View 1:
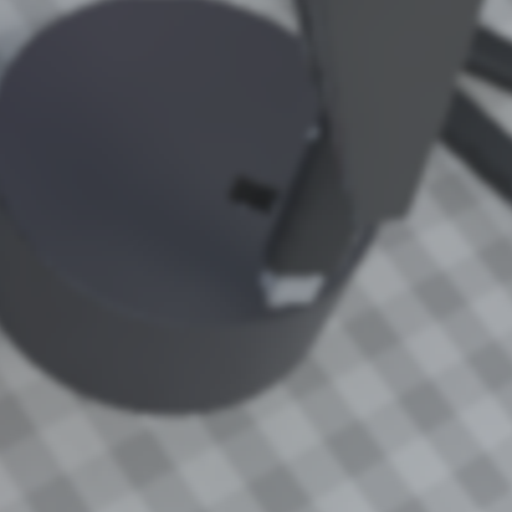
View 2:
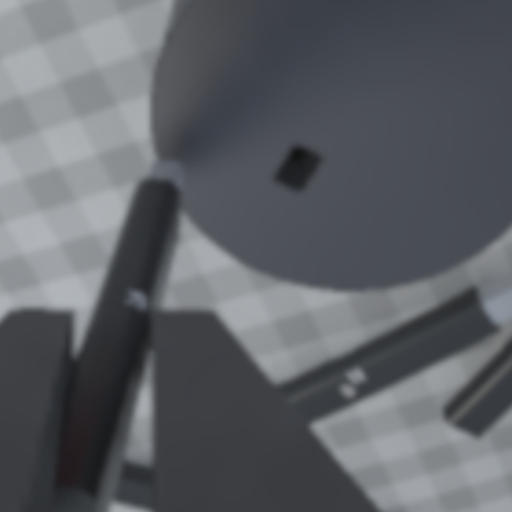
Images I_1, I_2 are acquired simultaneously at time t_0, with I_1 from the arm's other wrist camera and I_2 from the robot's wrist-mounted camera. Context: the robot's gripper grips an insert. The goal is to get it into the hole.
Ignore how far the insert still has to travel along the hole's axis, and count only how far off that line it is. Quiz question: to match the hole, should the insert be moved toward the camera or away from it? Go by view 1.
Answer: Away from it
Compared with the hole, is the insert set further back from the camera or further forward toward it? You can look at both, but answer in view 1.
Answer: Further forward
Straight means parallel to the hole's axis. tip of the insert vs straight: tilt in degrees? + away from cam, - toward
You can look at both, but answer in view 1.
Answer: +3°
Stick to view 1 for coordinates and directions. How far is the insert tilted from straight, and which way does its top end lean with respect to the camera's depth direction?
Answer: 3 degrees, top end toward the camera
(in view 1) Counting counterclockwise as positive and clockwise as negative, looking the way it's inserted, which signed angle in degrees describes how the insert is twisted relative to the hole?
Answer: 26°
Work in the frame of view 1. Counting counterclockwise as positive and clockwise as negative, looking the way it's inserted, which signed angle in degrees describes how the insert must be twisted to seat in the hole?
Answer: -26°
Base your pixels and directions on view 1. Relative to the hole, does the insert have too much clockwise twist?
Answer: No.
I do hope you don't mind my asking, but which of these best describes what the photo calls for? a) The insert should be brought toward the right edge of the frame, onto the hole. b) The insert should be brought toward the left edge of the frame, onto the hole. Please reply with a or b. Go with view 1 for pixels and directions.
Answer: b
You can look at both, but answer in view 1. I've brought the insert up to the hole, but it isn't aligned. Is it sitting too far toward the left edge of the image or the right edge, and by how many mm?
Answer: The right edge, 9 mm
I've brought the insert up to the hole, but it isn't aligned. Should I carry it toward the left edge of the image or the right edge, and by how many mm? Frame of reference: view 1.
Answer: The left edge, 9 mm
